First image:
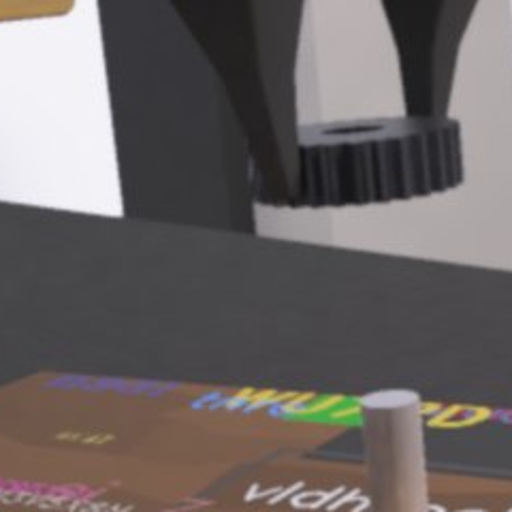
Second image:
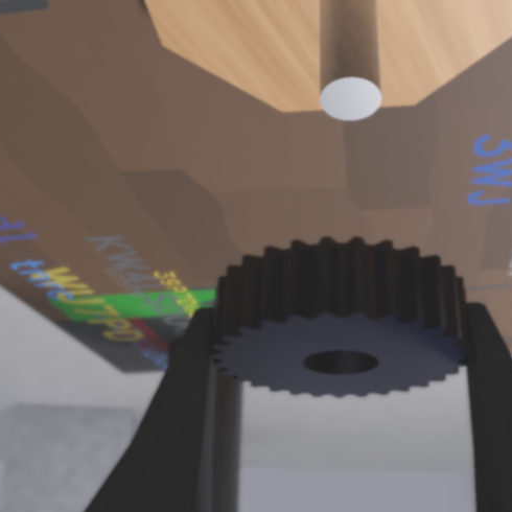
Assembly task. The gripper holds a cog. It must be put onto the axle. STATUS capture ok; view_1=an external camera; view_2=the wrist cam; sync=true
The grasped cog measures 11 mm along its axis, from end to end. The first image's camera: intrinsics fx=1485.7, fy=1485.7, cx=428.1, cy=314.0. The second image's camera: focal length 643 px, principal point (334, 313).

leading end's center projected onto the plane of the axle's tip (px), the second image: (337, 95)
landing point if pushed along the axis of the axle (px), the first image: (376, 401)
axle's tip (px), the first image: (389, 398)
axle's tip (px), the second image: (350, 99)
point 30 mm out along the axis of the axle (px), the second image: (354, 236)
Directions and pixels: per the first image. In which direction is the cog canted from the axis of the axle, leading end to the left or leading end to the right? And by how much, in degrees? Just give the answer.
0°
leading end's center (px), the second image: (340, 297)
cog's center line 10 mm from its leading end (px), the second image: (340, 355)
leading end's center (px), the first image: (358, 189)
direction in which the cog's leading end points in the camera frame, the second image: [0.00, -0.92, 0.39]
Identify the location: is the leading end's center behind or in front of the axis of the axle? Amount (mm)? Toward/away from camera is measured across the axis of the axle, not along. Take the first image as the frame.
in front, 1.3 mm
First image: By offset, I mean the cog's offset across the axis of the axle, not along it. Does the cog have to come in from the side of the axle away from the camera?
No
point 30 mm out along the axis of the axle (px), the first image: (376, 249)
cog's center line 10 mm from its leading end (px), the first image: (353, 137)
